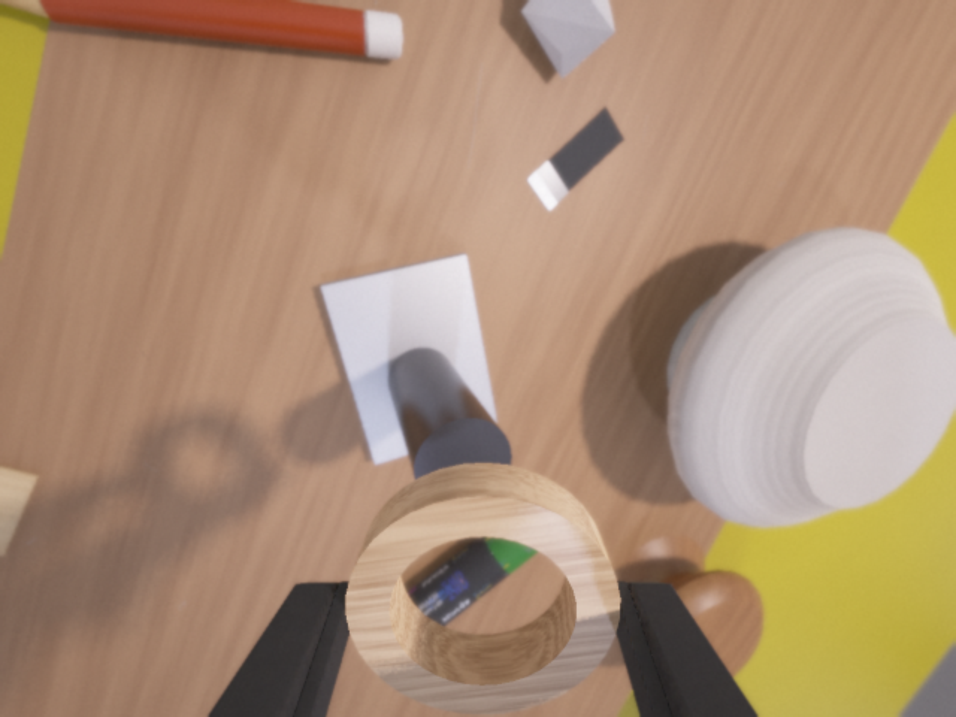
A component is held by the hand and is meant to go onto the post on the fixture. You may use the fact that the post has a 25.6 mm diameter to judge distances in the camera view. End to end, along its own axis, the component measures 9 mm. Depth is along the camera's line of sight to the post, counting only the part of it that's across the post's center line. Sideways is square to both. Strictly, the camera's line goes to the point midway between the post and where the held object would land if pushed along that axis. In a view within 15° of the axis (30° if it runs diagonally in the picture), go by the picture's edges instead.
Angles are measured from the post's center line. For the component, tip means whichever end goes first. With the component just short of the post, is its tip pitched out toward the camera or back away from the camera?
Back away from the camera
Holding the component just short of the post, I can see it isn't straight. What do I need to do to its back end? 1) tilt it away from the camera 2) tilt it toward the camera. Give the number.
1
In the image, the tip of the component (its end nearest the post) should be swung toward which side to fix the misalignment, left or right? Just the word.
left
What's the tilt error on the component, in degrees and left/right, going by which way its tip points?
15° right
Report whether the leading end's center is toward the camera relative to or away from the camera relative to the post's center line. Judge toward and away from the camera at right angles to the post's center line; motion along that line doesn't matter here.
toward
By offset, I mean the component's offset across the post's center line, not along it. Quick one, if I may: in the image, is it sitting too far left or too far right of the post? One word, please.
left
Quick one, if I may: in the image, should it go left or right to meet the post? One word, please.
right
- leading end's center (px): (483, 569)
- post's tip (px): (464, 464)
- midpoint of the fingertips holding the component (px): (483, 592)
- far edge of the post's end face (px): (481, 502)
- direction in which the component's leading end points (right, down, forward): [0.00, -0.30, 0.96]
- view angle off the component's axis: 42°
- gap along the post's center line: 40 mm
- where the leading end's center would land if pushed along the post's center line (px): (436, 454)
